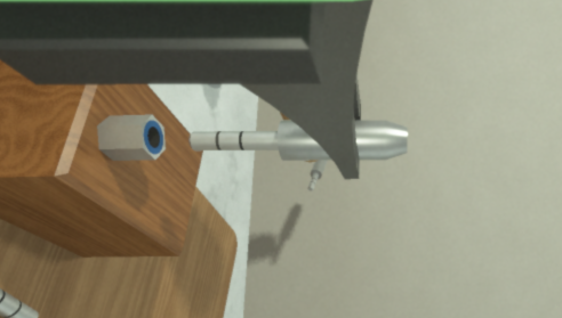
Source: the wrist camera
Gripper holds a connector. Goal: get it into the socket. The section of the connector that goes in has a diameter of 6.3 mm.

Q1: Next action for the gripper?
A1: Swing the connector's rear end 4° closer to the camera, pivoting on its tip. Move the connector 2 mm up in the image and 7 mm closer to the camera. Then slide it straight in.

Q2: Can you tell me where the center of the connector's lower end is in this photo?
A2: (191, 141)

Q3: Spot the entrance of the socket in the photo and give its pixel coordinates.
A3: (153, 137)

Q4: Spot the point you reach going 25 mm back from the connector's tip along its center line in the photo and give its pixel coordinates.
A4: (267, 140)

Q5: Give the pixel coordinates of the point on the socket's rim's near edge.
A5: (147, 137)

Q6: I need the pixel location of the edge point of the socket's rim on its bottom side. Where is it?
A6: (154, 148)

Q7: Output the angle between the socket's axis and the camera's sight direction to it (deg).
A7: 60

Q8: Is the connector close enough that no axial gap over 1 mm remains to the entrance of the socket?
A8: No

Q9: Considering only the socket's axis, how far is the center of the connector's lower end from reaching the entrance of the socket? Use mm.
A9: 9 mm

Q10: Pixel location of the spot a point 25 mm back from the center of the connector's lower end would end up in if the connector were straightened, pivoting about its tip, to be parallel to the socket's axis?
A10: (266, 139)

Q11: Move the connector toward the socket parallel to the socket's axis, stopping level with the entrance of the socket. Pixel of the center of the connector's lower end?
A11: (165, 141)

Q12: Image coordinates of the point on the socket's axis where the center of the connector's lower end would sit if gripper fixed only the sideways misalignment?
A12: (181, 136)

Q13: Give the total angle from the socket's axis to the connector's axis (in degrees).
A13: 4
